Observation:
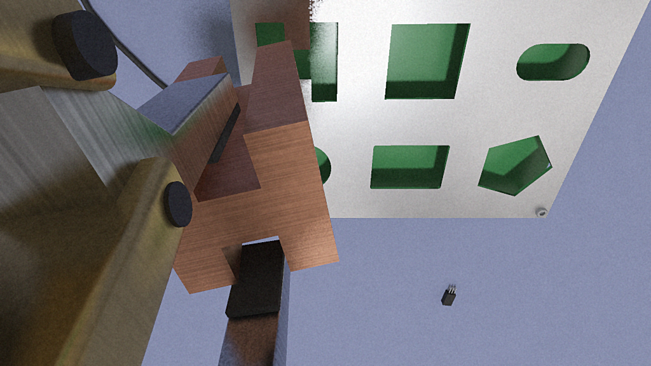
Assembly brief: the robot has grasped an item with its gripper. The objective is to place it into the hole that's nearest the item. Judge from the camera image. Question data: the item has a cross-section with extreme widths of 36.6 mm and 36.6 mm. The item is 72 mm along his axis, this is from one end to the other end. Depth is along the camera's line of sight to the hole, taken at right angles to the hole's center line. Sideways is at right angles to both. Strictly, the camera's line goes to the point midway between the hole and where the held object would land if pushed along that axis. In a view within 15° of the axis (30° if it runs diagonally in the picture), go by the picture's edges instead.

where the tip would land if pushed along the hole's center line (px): (270, 65)
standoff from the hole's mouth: 44.7 mm
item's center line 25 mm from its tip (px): (251, 127)

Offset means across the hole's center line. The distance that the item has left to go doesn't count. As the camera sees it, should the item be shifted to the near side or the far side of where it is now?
the near side

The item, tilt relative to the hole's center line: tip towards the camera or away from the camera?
away

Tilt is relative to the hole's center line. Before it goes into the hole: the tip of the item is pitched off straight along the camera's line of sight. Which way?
Away from the lens

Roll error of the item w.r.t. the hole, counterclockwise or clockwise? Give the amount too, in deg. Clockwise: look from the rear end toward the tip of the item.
10° counterclockwise
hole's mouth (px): (298, 64)
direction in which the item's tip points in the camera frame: [-0.11, -0.55, 0.83]
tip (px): (254, 100)
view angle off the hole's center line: 17°

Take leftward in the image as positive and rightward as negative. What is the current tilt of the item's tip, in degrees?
6°

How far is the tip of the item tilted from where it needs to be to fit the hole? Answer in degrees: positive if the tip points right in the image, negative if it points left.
-6°

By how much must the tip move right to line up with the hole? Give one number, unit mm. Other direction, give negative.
12.7

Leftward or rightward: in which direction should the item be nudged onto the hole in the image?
Rightward
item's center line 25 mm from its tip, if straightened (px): (241, 130)
